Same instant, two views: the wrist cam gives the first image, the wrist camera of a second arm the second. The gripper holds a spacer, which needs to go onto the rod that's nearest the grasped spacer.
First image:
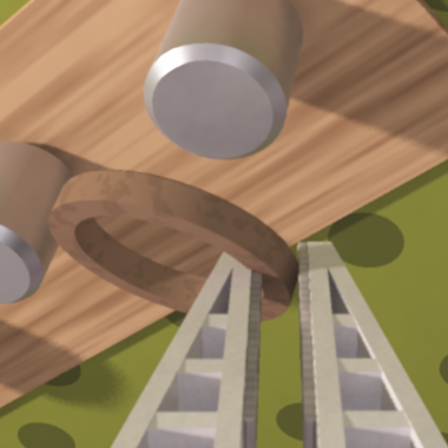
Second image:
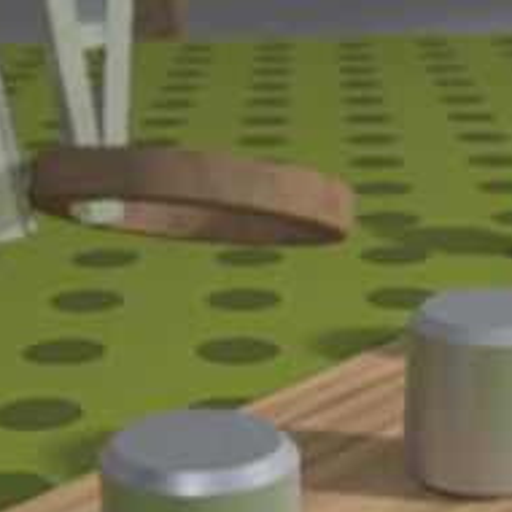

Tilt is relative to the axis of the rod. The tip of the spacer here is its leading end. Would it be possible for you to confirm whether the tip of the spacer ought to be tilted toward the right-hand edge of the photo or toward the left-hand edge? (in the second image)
It ought to be tilted toward the right-hand edge.

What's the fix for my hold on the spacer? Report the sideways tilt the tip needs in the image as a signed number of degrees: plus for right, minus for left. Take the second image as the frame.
7°

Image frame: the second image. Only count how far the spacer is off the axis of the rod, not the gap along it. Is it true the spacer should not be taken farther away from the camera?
Yes

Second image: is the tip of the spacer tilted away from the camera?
no

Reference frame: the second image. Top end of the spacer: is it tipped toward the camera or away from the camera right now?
away

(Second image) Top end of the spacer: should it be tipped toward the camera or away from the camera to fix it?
toward
